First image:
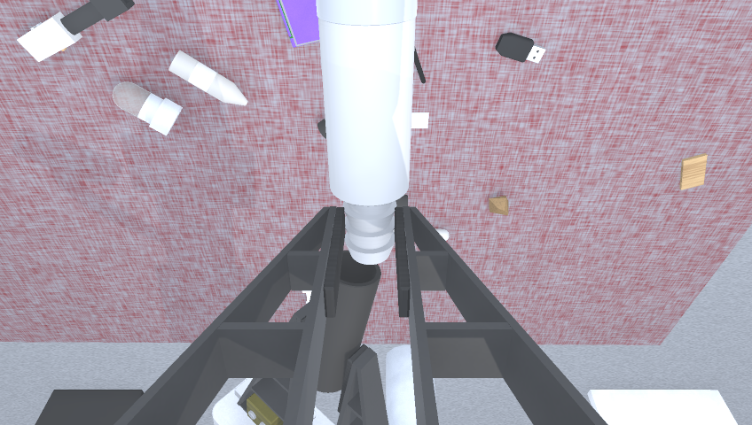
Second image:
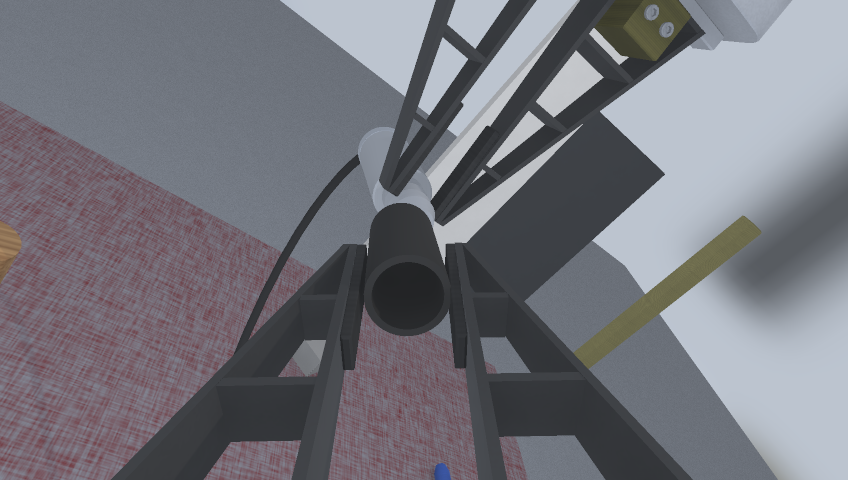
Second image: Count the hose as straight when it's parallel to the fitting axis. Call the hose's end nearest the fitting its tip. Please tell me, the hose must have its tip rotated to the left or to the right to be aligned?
To the left.

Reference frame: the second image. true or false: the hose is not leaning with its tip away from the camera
false

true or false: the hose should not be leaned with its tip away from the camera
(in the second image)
true

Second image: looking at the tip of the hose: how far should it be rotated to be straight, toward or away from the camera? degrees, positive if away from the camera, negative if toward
-13°

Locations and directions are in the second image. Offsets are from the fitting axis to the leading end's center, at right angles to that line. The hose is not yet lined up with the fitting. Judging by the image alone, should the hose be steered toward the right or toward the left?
Toward the right

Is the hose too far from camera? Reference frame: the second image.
No
